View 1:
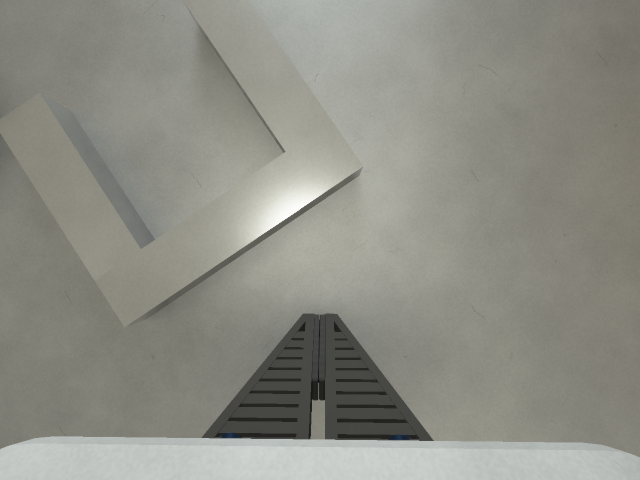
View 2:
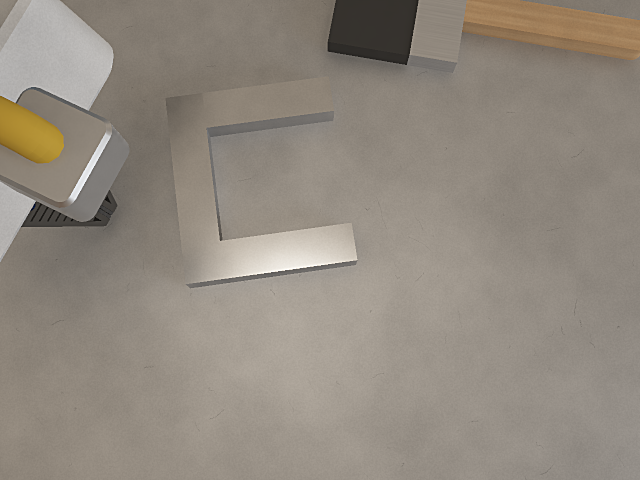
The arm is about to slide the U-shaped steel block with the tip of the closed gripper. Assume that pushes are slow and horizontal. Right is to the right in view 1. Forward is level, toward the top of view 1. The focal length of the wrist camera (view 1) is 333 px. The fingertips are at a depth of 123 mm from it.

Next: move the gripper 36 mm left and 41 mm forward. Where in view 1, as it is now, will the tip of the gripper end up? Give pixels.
(224, 212)

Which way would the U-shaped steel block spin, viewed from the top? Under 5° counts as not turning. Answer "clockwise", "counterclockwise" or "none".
none

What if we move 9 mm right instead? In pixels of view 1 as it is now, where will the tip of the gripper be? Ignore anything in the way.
(345, 323)

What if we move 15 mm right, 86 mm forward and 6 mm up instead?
(361, 85)

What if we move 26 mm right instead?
(391, 323)

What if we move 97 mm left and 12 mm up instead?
(30, 330)
